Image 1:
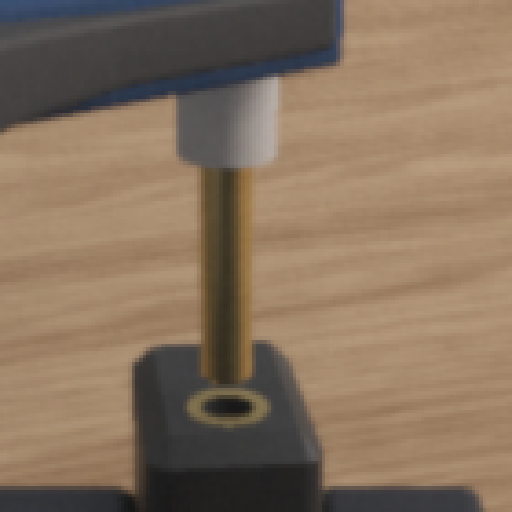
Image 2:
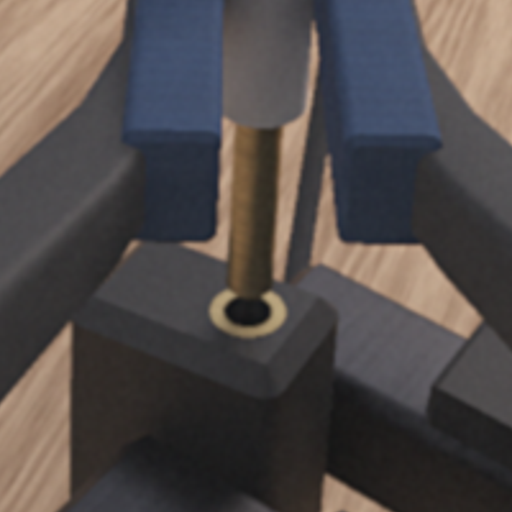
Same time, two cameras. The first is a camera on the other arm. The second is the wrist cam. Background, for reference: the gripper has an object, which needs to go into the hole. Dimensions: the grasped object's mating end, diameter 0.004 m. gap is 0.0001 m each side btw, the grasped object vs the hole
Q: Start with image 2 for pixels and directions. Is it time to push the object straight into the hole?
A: Yes. It's lined up and straight, so slide it straight in.
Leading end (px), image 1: [226, 378]
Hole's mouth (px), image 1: [227, 407]
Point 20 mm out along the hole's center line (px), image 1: [227, 159]
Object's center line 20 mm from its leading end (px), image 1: [226, 127]
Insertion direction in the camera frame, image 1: [0.01, 0.97, 0.25]
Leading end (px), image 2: [249, 288]
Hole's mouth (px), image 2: [248, 311]
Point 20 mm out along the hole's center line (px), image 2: [260, 106]
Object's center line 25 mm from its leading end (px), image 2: [265, 24]
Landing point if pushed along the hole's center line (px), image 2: [247, 312]
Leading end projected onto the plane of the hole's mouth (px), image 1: [226, 407]
